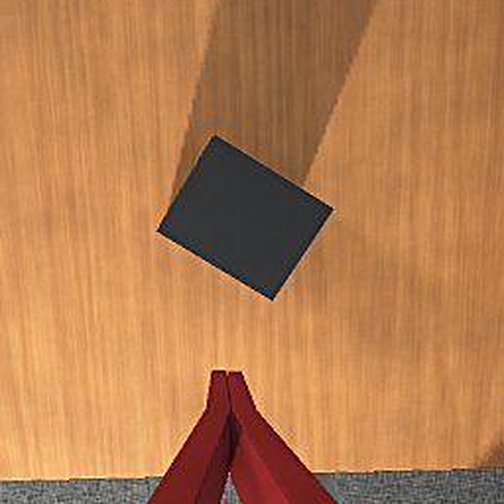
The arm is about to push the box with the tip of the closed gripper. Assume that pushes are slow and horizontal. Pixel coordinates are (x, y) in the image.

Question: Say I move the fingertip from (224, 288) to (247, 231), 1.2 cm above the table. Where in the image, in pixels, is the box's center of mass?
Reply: (238, 210)

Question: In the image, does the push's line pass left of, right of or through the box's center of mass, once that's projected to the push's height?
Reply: Right of it

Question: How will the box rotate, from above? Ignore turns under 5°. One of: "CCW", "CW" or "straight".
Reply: CCW
